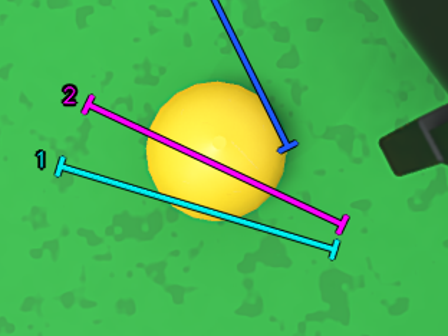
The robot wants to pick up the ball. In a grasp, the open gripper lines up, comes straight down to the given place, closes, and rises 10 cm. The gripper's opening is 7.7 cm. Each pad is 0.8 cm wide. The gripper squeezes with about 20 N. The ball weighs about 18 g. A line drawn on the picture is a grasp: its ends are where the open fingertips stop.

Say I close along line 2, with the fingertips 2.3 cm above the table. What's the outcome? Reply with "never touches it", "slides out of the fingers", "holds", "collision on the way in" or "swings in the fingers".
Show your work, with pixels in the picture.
Open fingertips: [88, 104] and [342, 224]
Way in: clear.
The fingers overlap it by 1.6 cm from their tips.
Width at the pads: 3.7 cm
Once gripped, the pads press on it about 10° from head-on.
Weight: about 18 g
Center of mass: [216, 150], 0.4 cm horizontally from the middle of where it's gripped
The pads can hold that.
Answer: holds
